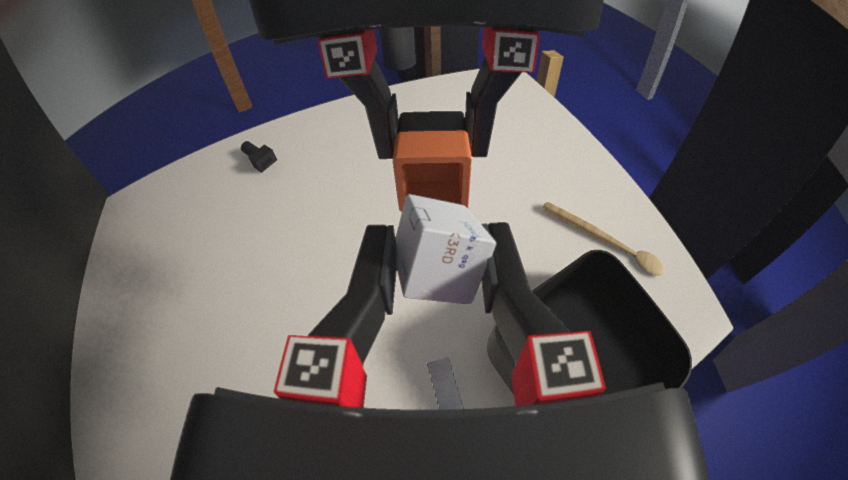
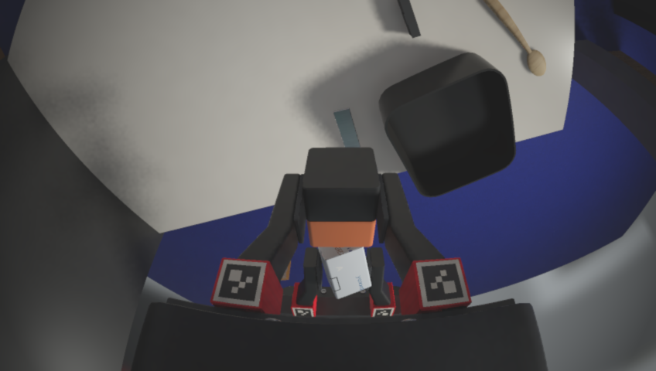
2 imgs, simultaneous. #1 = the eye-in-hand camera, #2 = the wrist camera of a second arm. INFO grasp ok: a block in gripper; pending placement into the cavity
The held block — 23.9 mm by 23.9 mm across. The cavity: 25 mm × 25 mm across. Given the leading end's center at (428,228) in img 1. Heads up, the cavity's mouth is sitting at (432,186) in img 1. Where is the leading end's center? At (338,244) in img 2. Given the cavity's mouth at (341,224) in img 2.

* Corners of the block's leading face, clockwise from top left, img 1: (407,195), (465,206), (447,258), (393,250)
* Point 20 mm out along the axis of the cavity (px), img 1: (433,221)
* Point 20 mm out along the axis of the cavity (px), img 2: (341,246)
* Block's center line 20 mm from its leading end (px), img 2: (345,270)
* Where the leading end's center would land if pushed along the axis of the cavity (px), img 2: (338,220)
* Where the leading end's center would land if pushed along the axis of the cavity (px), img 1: (429,191)

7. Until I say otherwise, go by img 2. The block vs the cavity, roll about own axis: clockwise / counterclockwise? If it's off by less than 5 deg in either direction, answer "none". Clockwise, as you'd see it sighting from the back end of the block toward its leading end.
Clockwise

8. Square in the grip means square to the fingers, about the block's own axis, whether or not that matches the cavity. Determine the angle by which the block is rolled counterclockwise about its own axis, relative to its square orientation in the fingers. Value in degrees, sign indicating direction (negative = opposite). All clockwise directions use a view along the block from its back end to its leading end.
-17

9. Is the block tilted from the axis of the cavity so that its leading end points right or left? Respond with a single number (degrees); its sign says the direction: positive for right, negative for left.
-12

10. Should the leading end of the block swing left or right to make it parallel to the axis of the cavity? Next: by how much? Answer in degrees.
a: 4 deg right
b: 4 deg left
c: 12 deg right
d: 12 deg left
c

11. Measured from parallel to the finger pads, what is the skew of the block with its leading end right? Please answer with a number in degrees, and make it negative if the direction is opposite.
-13

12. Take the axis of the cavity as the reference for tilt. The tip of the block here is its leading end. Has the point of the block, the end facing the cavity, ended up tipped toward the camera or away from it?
Away from it

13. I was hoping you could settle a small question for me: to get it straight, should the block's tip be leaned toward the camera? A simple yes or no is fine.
Yes

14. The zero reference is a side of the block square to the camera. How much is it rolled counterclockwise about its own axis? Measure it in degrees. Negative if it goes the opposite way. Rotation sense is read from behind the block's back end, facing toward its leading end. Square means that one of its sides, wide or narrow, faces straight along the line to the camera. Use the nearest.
-9

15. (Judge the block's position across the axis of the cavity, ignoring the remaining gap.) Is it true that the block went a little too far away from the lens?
Yes

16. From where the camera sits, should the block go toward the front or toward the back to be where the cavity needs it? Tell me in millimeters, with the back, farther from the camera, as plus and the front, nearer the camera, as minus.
-2.5 mm

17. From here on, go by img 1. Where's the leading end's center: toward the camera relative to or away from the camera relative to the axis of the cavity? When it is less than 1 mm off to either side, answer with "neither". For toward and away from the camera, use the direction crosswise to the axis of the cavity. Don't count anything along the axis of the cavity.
Away

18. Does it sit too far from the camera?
Yes.

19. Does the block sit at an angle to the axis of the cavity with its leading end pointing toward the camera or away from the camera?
Away

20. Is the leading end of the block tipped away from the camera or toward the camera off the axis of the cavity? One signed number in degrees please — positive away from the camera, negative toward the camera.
24

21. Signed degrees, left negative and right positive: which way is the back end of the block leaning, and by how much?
+12°

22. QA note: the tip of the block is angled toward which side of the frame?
Left
